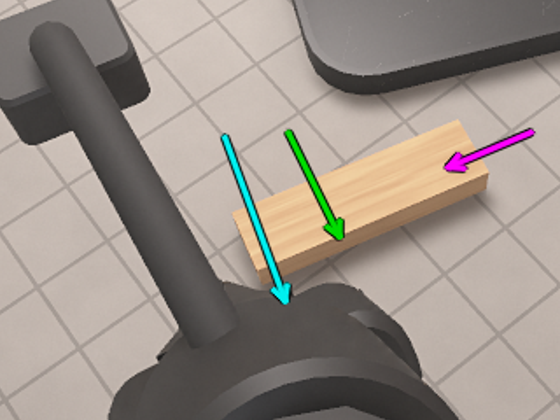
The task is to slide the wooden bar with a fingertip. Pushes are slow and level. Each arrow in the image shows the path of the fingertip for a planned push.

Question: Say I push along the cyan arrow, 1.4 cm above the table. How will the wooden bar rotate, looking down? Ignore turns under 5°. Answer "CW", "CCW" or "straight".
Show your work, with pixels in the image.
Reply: The push goes from (224, 137) to (285, 300).
In the image, it goes mostly down.
The center of mass is at (362, 200).
The push's line passes left of the center of mass.
Pushing down, left of the center of mass, turns it counterclockwise.
Answer: CCW
